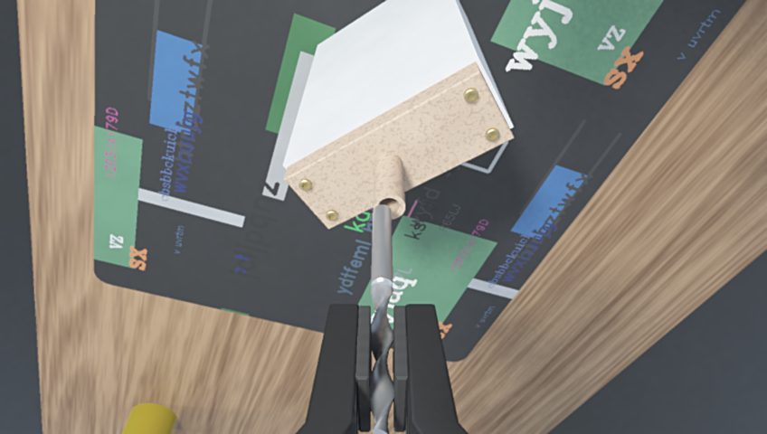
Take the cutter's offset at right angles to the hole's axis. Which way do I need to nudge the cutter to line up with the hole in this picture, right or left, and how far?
Right, 2.1 mm

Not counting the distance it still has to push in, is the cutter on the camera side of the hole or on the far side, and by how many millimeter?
On the camera side, 2.9 mm.

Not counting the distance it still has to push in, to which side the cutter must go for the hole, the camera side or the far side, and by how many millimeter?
To the far side, 2.9 mm.
